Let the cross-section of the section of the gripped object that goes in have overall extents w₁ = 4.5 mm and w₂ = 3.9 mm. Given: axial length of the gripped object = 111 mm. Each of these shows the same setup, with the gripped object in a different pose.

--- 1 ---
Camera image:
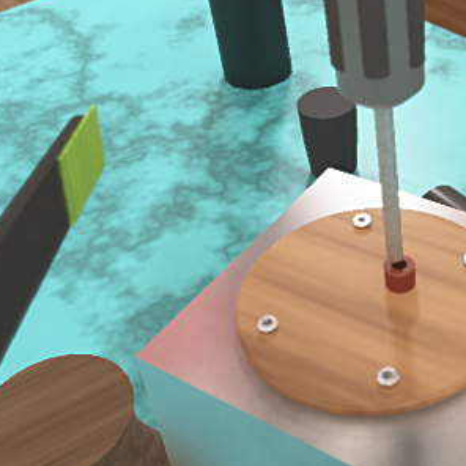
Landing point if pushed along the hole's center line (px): (395, 262)

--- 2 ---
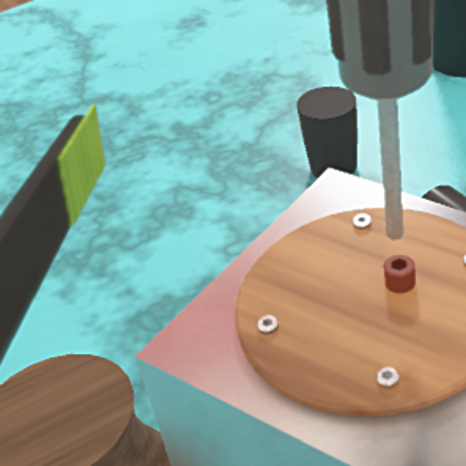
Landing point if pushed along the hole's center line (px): (396, 262)

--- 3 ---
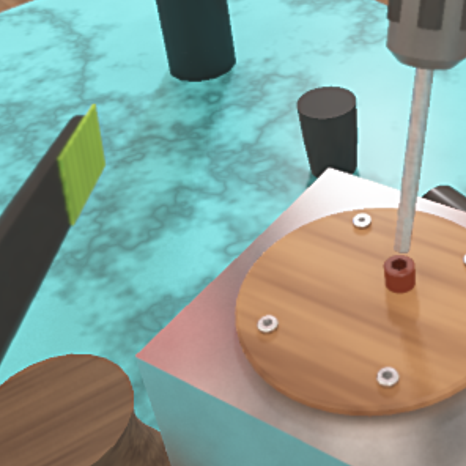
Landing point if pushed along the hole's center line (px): (402, 259)

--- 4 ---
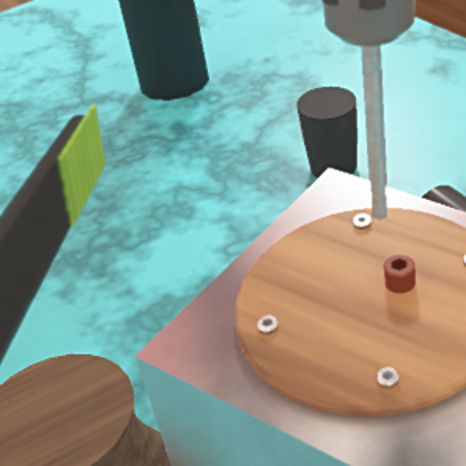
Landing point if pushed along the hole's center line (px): (383, 257)

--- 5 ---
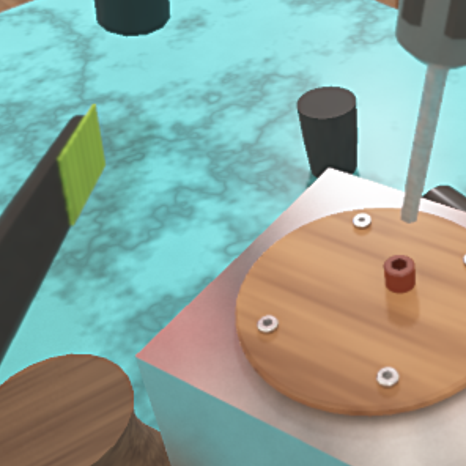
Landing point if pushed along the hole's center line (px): (411, 275)
